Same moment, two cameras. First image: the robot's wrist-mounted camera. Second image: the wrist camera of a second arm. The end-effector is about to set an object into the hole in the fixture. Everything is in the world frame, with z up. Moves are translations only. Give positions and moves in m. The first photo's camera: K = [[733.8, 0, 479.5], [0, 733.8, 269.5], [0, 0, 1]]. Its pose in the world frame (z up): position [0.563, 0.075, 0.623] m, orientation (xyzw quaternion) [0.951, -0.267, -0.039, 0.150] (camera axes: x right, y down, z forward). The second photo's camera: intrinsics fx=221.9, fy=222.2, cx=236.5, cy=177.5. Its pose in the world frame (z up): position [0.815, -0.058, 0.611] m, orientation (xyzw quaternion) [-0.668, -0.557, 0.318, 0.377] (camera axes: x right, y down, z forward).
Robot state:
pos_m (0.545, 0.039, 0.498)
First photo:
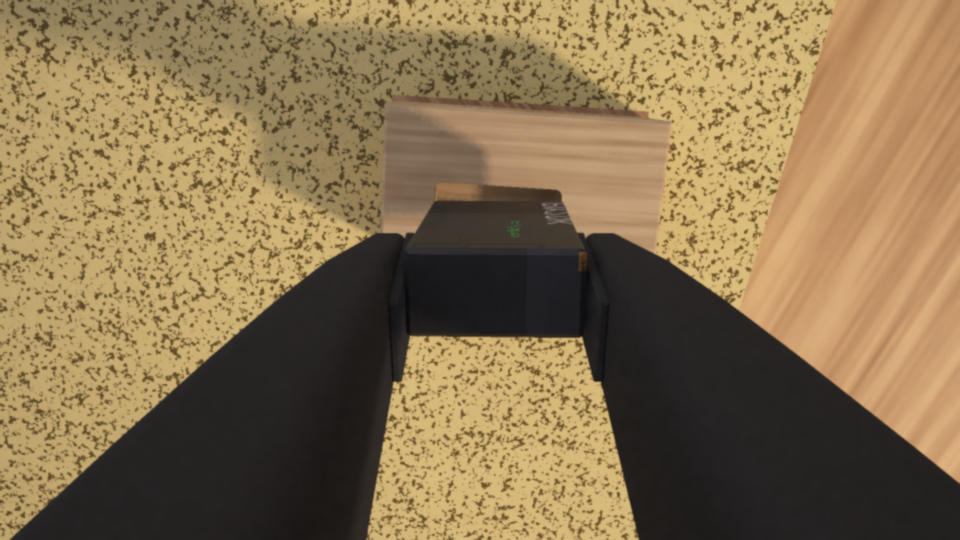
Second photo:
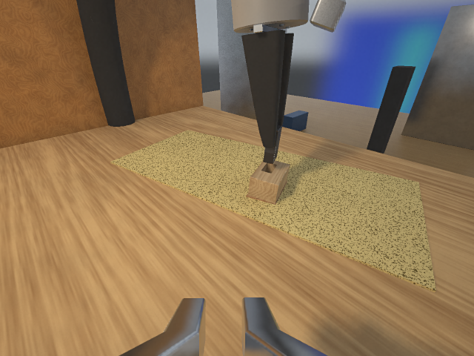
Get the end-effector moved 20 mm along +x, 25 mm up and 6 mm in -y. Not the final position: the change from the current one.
(0.020, -0.006, 0.025)
